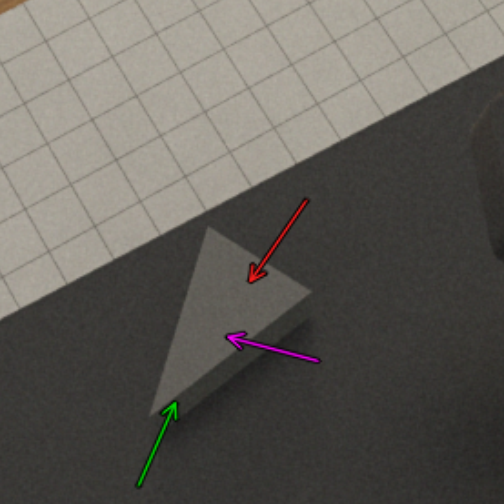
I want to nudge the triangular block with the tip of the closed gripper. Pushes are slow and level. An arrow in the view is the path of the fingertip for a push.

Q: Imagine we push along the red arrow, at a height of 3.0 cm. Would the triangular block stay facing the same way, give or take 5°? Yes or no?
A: Yes
